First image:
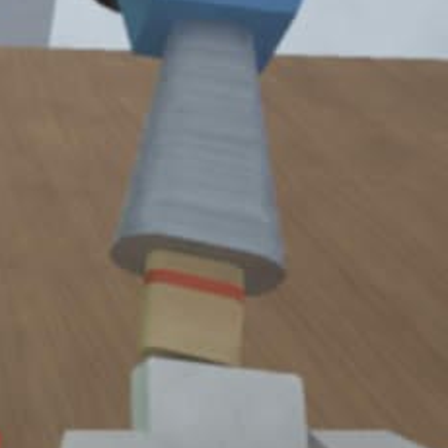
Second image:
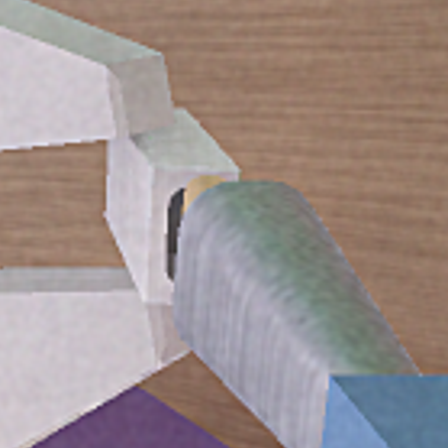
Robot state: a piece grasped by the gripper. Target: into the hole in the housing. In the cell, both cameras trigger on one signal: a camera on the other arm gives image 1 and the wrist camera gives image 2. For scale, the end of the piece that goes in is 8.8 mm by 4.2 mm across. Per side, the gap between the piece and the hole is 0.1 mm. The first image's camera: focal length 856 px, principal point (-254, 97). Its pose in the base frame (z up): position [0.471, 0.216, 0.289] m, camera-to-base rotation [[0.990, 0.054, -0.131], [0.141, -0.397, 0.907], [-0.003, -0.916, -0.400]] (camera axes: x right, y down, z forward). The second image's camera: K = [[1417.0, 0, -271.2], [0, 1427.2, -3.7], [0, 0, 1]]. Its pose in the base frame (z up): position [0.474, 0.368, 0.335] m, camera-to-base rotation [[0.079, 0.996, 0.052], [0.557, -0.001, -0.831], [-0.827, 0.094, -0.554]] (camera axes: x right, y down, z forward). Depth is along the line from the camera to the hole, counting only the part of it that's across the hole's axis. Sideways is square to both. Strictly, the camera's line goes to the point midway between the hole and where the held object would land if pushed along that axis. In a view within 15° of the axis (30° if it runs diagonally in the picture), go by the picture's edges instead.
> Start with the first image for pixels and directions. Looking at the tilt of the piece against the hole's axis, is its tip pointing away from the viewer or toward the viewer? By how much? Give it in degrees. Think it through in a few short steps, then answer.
Tip at (187, 361)
30 mm back along its center line: (204, 104)
If it were straight, that would be at (174, 82)
The difference has a component of 19.2 px away from the viewer
At about 3.81 px/mm, that's 19.2 / 3.81 = 5.0 mm
Its back end leans asin(5.0 / 30) = 10° that way, so its tip points toward the viewer
=> Toward, 10°
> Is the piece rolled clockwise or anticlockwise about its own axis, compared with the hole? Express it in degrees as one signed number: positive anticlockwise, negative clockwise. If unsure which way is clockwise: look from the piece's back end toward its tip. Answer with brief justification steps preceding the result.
Across its tip, its midline runs from (141, 349) to (235, 373)
Matched to the hole, that would run from (141, 349) to (235, 373)
So it's rolled about 0°
=> 0
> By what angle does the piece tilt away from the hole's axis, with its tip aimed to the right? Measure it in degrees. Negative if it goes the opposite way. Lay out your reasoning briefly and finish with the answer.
Tip at (187, 361)
30 mm back along its center line: (204, 104)
If it were straight, that would be at (174, 82)
The difference has a component of 29.1 px to the right
At about 10.08 px/mm, that's 29.1 / 10.08 = 2.9 mm
Its back end leans asin(2.9 / 30) = 6° that way, so its tip points to the left
=> -6
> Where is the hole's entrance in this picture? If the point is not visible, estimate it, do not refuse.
(211, 371)
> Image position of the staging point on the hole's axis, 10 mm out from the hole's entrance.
(205, 267)
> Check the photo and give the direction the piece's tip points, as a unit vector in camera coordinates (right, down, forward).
[-0.31, 0.82, -0.48]
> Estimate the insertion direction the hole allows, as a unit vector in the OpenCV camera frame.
[-0.15, 0.91, -0.39]
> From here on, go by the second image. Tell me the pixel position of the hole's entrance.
(192, 237)
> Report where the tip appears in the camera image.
(204, 220)
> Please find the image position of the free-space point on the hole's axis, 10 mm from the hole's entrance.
(214, 271)
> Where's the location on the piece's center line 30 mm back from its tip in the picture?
(345, 398)
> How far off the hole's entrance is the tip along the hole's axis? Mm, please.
0.8 mm
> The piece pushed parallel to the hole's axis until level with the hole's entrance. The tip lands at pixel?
(202, 217)
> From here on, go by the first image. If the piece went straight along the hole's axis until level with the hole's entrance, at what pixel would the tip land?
(188, 370)
